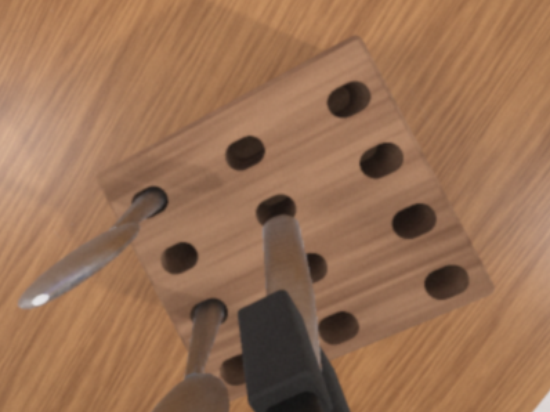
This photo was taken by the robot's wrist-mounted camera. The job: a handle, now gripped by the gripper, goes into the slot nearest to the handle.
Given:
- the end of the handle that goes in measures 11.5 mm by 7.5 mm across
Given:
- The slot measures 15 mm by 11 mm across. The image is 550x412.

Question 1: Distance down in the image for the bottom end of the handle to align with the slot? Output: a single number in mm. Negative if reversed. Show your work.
Leading end at [280, 221], slot at [275, 211]
Gap along the axis ≈ 18.5 mm
Pushed straight in, it lands at [278, 207]
Its miss has a component of 4.3 px up in the image
Scale that way ≈ 2.72 px/mm
Offset = 4.3 / 2.72 = 1.6 mm
Final answer: +1.6
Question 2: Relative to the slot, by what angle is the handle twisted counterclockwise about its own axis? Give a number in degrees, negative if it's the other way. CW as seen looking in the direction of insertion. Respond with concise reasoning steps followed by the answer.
Across its leading end, its midline runs from [269, 224] to [290, 218]
Matched to the slot, that would run from [270, 226] to [289, 217]
So it's rolled about 8° clockwise
Final answer: -8
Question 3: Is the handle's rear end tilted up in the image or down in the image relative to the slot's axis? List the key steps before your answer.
Leading end at [280, 221]
30 mm back along its center line: [288, 282]
If it were straight, that would be at [284, 256]
The difference has a component of 27.3 px down in the image
At about 3.92 px/mm, that's 27.3 / 3.92 = 7.0 mm
Its rear end leans asin(7.0 / 30) = 13° that way, so its leading end points up in the image
Final answer: down
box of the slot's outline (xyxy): [255, 194, 296, 228]
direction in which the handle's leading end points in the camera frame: [0.11, -0.30, 0.95]
